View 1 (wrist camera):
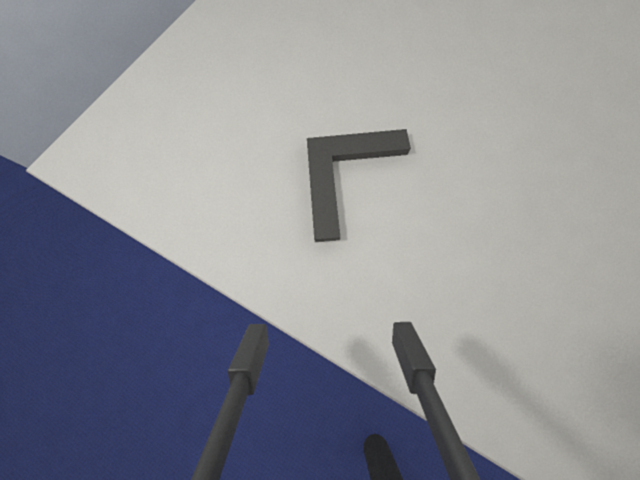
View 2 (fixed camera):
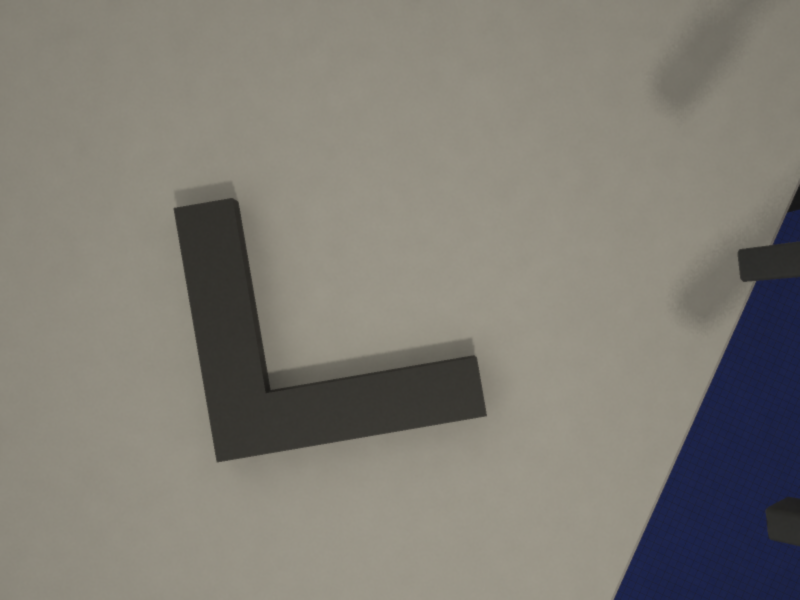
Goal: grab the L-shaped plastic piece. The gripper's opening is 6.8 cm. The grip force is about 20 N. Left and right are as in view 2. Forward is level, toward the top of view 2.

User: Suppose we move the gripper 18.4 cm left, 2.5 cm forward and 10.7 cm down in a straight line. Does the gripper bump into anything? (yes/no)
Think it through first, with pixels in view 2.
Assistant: Path of the gripper's tip: (764, 391) to (244, 306)
Height above the table: 8.7 cm to -1.9 cm
After 14.5 cm, a finger hits the L-shaped plastic piece at (391, 409).
Answer: yes
